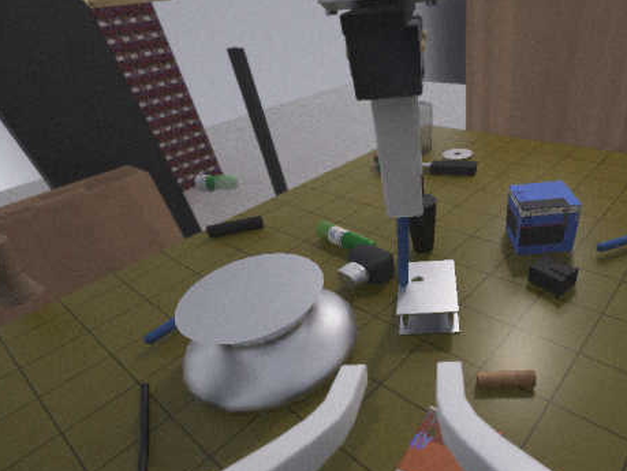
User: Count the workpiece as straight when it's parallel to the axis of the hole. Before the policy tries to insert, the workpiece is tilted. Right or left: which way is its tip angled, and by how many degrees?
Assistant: Left, 5 degrees
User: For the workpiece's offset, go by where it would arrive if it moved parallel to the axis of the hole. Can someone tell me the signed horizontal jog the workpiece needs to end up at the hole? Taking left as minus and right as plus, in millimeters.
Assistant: +11 mm
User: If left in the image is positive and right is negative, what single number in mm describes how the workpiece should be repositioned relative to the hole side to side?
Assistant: -11 mm
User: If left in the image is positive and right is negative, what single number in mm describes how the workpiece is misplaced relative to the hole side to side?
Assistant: +11 mm
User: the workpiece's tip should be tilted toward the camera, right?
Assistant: yes
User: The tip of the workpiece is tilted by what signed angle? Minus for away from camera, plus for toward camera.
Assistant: -4°
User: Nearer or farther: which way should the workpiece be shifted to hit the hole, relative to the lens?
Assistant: Farther
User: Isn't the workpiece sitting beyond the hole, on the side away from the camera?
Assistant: No
